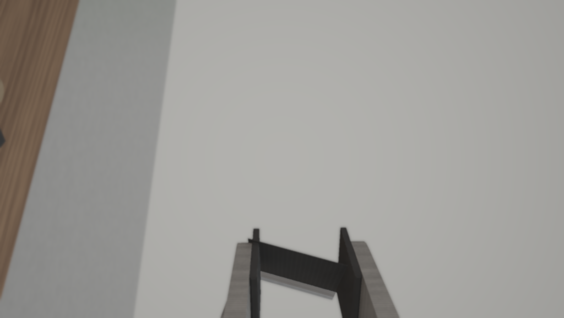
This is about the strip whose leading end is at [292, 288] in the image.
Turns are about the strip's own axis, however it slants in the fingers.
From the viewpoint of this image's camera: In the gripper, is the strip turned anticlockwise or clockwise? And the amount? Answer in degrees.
Clockwise, 17°
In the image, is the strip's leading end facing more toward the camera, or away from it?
Away
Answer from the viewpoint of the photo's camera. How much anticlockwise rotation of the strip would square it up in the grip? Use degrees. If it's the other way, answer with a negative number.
17
